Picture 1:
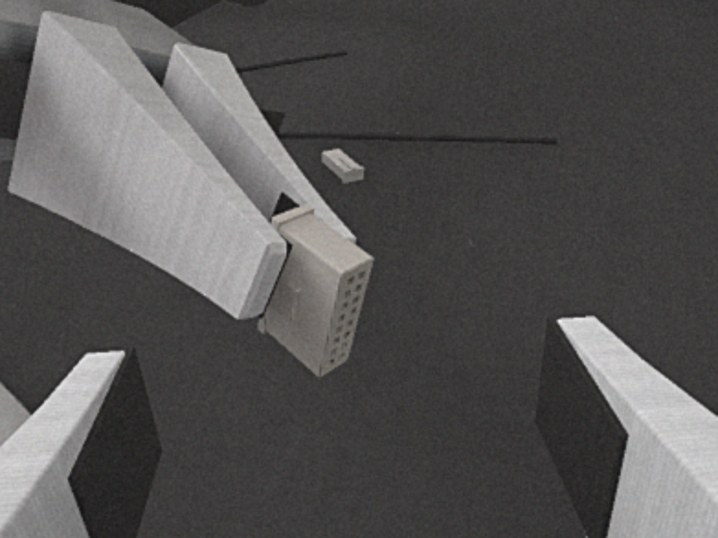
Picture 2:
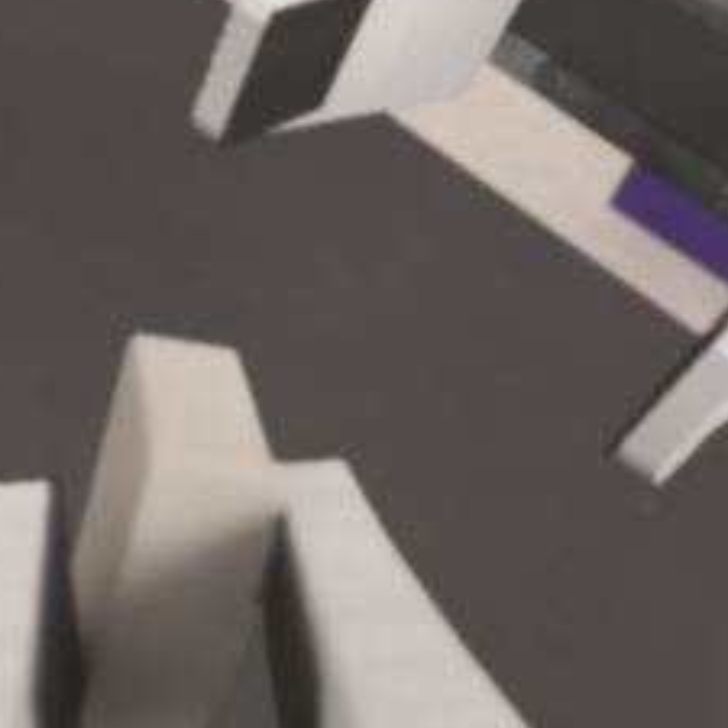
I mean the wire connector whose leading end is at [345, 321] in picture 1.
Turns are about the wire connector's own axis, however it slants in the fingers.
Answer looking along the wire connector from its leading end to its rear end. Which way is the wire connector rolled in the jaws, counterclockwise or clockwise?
Counterclockwise
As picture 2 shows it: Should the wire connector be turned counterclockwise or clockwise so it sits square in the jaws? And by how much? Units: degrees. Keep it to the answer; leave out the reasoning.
17° counterclockwise
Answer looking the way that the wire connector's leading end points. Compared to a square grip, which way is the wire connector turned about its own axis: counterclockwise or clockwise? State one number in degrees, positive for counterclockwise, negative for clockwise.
-17
